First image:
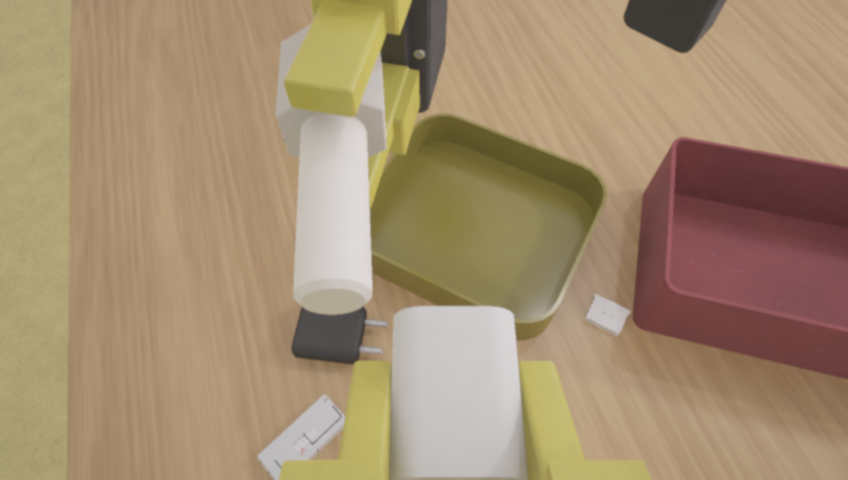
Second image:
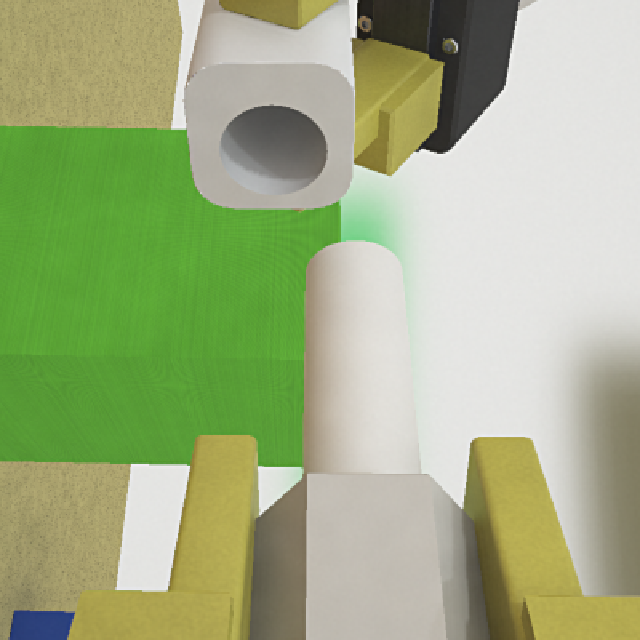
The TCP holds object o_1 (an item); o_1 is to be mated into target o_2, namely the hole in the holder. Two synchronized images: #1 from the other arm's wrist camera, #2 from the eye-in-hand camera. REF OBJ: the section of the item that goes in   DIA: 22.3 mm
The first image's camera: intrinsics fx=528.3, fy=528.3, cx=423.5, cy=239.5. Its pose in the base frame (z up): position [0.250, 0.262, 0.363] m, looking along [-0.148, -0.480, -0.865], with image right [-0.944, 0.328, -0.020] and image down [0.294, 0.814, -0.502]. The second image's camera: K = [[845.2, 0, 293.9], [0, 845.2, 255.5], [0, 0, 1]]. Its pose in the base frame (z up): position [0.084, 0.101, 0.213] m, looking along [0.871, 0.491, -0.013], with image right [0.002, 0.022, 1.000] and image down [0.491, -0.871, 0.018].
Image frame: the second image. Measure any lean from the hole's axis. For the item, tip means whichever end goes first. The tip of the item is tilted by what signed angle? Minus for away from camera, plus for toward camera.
+5°
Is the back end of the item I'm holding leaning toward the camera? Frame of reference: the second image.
No.
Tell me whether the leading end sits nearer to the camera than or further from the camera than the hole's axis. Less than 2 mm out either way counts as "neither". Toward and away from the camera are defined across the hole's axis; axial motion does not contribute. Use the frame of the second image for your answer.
further
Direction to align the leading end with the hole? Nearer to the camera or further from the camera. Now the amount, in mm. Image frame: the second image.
32 mm nearer
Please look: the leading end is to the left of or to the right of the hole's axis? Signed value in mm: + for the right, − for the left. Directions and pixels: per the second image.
18
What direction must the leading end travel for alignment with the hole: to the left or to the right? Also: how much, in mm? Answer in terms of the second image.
18 mm left
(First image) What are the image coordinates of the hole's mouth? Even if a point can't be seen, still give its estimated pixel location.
[443, 327]
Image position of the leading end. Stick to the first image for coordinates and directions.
[333, 302]
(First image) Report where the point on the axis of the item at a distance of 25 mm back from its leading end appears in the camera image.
[333, 227]
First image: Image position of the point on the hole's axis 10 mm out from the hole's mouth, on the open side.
[442, 297]
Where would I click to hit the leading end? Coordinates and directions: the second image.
[353, 268]
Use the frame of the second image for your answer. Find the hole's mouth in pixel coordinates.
[273, 152]
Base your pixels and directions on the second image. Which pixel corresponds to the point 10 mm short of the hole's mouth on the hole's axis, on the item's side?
[271, 180]
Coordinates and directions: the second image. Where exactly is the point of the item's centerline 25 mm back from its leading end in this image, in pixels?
[357, 354]
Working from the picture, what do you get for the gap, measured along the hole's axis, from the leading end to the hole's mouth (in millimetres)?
1
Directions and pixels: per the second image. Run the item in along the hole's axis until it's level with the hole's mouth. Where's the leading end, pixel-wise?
[353, 265]
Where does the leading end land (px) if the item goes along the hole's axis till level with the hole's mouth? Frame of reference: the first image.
[332, 304]
